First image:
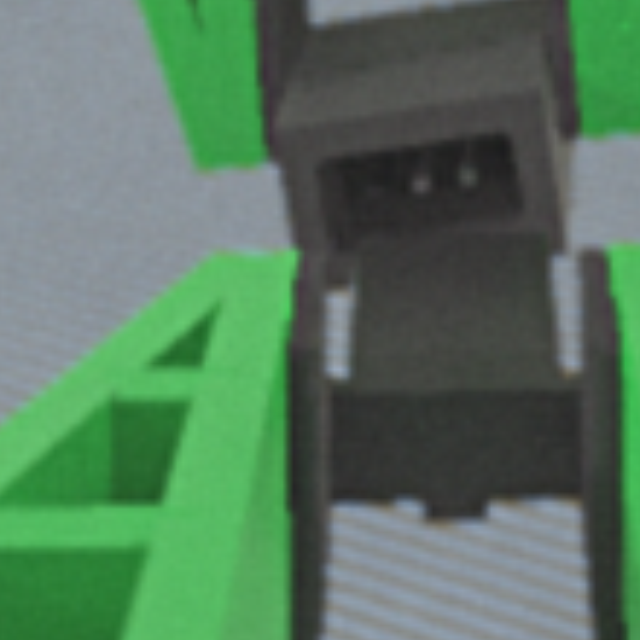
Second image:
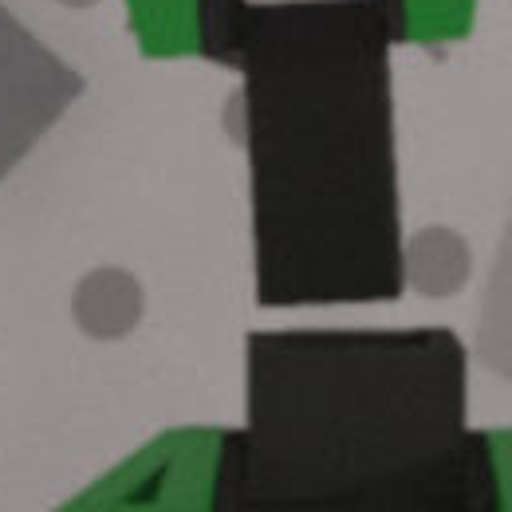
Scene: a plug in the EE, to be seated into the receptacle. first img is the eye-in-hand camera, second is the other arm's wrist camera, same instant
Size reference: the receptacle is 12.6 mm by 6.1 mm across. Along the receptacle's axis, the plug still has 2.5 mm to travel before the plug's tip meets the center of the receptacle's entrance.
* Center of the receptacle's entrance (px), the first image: (420, 193)
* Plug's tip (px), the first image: (453, 276)
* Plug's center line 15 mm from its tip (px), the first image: (454, 372)
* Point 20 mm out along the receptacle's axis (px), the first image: (395, 316)
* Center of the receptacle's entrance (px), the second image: (353, 340)
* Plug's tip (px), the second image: (331, 299)
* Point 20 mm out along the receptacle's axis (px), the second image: (353, 90)
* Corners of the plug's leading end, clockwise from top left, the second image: (265, 297), (405, 290), (401, 301), (256, 309)
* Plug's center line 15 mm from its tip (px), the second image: (321, 117)
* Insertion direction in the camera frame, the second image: [0.00, 0.99, -0.12]
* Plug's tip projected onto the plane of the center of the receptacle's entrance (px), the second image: (331, 330)
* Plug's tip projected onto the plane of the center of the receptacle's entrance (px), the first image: (455, 261)
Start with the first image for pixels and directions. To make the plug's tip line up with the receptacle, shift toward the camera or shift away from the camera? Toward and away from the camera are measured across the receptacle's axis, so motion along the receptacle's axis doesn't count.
Toward
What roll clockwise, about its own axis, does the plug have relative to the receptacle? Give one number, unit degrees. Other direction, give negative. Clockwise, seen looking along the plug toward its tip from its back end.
9.0
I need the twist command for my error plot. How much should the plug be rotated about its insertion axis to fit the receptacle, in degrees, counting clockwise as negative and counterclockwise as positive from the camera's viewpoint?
9.0°
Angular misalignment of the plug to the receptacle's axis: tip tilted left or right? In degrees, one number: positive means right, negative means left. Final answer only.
-3.4
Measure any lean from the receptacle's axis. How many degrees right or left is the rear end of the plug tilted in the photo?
3.4° right.
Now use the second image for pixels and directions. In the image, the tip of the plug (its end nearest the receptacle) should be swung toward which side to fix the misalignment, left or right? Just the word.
left
